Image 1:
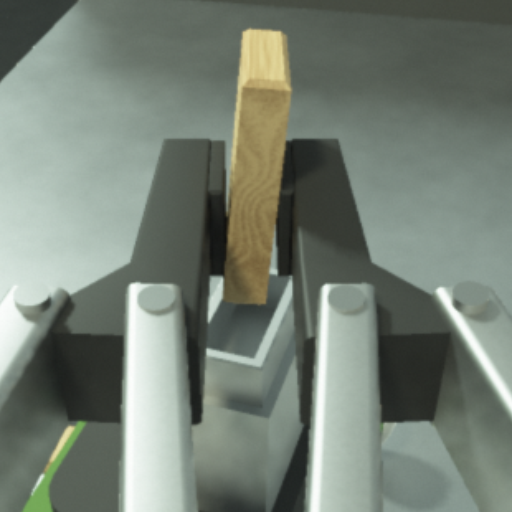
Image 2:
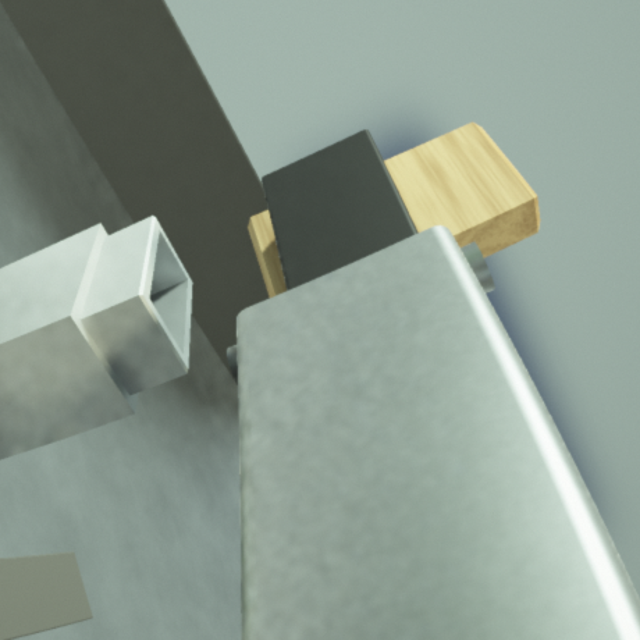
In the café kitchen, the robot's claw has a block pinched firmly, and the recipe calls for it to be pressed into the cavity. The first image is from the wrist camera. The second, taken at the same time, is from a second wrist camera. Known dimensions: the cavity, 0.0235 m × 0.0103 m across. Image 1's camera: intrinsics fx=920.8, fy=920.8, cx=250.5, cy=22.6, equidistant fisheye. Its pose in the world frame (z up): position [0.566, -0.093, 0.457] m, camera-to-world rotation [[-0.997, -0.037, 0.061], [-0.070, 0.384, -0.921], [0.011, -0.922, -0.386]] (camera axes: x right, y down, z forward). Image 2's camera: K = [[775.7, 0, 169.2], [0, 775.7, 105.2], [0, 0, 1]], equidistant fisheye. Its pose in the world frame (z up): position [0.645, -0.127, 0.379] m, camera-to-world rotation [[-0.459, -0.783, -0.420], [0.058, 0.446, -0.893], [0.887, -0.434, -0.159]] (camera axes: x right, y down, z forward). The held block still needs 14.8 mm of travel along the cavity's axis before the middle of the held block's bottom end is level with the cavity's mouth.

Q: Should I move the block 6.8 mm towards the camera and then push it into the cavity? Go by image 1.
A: No. That move goes the wrong way. Tilt the block's rear end 4° left, pivoting on its tip. Twist it 17° clockwise, as seen from its rear end. Move the block 6.8 mm away from the camera. Then guide it straight in.
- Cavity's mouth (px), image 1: (245,310)
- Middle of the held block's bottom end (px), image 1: (243,269)
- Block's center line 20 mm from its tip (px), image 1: (254,165)
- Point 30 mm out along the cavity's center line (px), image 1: (247,169)
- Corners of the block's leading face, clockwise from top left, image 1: (230,237), (257,239), (258,304), (228,302)
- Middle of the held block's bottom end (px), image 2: (265,277)
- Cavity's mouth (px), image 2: (170,287)
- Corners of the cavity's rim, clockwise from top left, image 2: (159,229), (187,279), (183,354), (149,298)
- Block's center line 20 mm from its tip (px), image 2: (394,224)
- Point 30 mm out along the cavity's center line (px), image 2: (350,206)
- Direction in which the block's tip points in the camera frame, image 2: [-0.92, 0.39, 0.10]
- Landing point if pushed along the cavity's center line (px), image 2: (173,317)
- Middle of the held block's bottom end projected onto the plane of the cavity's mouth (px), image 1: (243,335)
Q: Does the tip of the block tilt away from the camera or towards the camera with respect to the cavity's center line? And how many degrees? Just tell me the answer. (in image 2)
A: 4° towards
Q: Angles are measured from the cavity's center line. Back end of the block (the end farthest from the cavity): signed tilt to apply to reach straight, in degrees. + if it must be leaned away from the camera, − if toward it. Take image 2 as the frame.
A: -4°
